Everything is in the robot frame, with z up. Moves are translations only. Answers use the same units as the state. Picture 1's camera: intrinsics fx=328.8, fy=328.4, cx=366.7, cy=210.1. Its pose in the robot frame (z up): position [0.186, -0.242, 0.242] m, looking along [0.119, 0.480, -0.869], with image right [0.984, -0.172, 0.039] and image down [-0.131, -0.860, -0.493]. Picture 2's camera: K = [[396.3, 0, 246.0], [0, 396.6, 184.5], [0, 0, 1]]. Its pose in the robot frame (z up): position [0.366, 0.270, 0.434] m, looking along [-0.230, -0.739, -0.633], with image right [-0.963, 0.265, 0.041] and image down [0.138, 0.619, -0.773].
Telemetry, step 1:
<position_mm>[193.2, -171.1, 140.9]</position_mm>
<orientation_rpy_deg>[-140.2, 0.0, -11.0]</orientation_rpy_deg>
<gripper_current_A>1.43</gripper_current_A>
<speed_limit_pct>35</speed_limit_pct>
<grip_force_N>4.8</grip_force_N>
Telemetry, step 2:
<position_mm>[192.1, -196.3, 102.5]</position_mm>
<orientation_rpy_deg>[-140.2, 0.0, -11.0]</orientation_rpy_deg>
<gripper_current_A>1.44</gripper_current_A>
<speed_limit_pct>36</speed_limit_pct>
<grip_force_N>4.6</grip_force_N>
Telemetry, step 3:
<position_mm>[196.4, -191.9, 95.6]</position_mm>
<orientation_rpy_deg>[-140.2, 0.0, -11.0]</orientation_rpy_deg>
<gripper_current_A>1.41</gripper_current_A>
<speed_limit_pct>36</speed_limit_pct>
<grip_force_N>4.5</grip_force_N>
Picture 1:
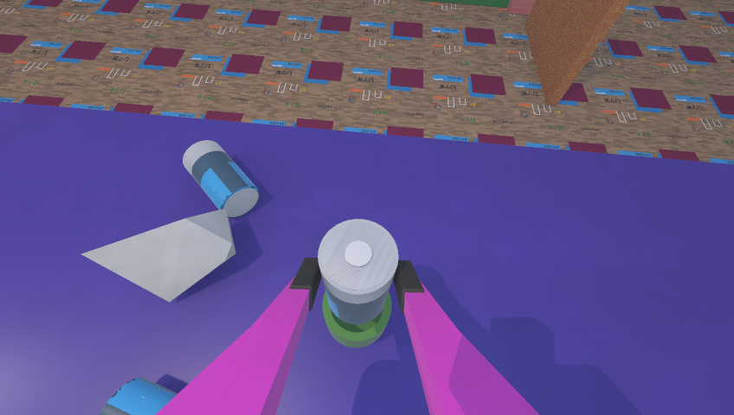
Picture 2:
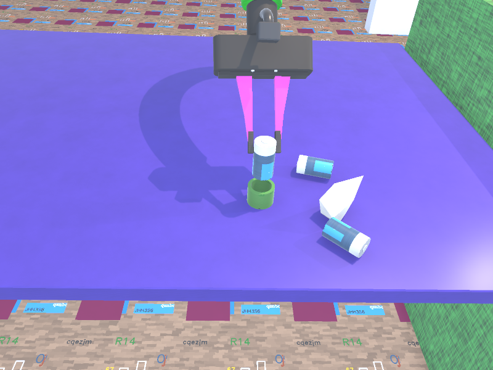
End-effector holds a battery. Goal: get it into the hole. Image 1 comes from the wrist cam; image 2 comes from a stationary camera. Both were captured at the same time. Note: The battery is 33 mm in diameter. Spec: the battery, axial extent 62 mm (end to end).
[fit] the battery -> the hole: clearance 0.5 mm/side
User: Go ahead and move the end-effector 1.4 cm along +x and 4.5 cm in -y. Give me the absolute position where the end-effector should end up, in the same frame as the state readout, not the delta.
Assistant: [210.4, -236.9, 95.6]

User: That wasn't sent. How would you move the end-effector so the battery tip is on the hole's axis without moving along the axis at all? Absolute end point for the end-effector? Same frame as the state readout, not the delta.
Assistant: [196.9, -191.8, 95.6]

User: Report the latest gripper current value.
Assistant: 1.41 A
